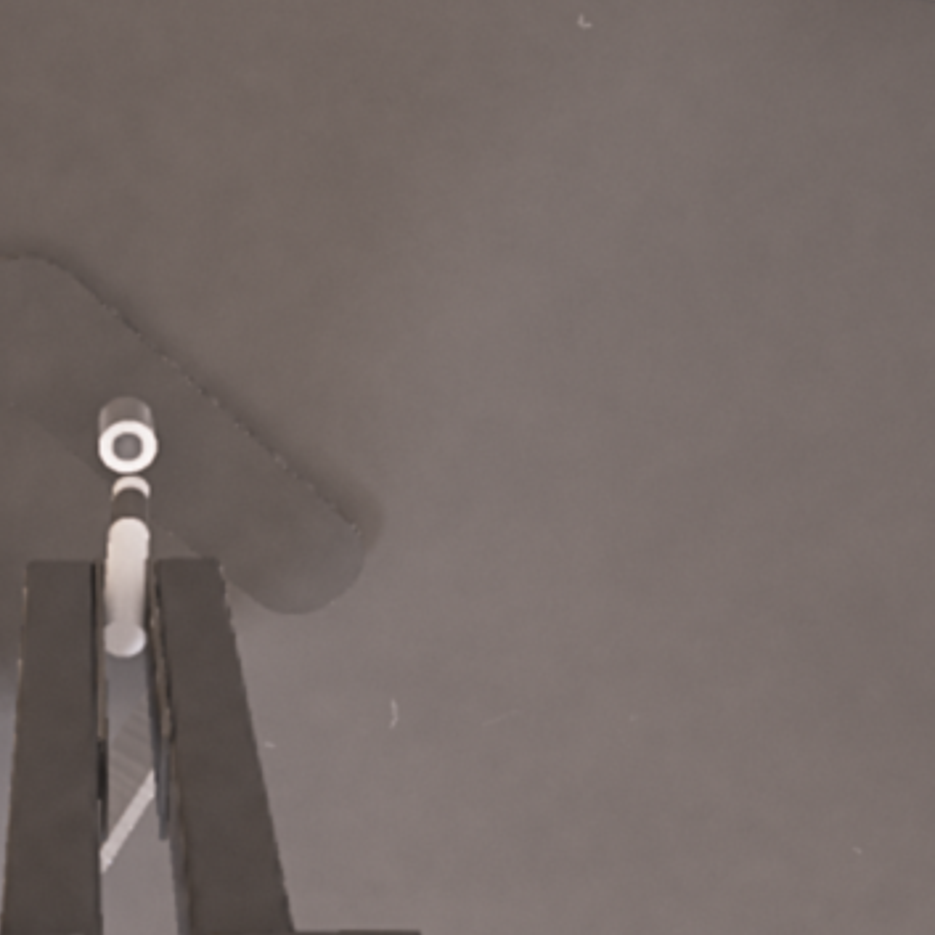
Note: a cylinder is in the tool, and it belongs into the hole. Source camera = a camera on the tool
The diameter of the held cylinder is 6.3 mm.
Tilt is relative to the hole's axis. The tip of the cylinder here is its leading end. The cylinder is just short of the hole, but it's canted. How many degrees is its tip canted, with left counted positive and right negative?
-3.8°
